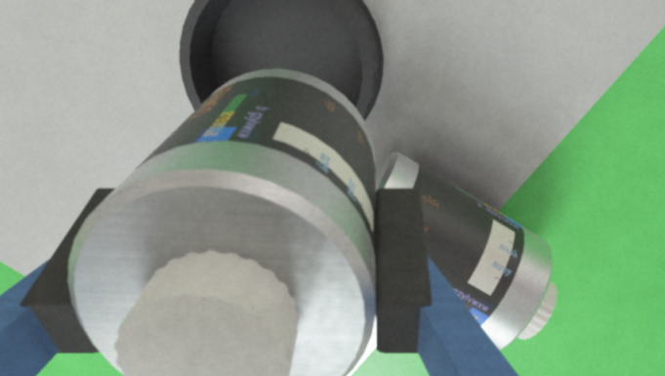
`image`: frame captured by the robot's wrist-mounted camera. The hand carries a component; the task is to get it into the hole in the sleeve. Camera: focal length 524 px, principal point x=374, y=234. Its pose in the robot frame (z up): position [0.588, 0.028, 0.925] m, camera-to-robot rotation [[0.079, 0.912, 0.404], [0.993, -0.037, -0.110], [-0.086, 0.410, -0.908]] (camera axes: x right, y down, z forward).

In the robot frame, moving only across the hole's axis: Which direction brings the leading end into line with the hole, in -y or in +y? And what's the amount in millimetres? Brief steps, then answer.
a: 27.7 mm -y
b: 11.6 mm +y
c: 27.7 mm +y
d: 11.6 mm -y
Move right ≈ -13.2 mm, along [0.08, 1.00, 0.00]
Move down in the image ≈ -20.4 mm, along [1.00, -0.08, 0.00]
y: -13.2 × 1.0 + -20.4 × -0.08 = -11.6 mm
Answer: d
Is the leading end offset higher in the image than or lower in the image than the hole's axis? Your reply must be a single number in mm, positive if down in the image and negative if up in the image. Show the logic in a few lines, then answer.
Leading end at x=284, y=160, hole at x=275, y=71
Gap along the axis ≈ 45.1 mm
Pushed straight in, it lands at x=313, y=127
Its miss has a component of 55.6 px down in the image
Scale that way ≈ 2.72 px/mm
Offset = 55.6 / 2.72 = 20.4 mm
Answer: 20.4
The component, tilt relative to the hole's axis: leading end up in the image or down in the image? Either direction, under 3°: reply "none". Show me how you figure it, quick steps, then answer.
Leading end at x=284, y=160
50 mm back along its center line: x=250, y=244
If it were straight, that would be at x=228, y=225
The difference has a component of 19.9 px down in the image
At about 4.19 px/mm, that's 19.9 / 4.19 = 4.7 mm
Its tail end leans asin(4.7 / 50) = 5° that way, so its leading end points up in the image
Answer: Up
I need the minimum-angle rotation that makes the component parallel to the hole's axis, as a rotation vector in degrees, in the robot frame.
[4, -6, 0]
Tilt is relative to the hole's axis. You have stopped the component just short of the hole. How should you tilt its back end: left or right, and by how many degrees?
Left, 5°
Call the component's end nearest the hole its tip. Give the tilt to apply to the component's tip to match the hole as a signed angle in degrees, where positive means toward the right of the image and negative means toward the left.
+5°
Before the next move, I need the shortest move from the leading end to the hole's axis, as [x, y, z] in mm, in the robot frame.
[-21.4, -11.5, 0.0]
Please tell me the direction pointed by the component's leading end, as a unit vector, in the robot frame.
[-0.10, -0.08, -0.99]
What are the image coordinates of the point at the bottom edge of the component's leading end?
x=291, y=233
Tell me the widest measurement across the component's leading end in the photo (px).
172 px
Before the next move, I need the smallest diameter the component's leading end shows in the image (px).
154 px
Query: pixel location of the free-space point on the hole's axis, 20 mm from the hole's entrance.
x=259, y=78
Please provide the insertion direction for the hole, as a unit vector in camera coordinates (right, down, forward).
[0.09, -0.41, 0.91]
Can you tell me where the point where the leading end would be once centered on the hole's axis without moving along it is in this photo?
x=235, y=90
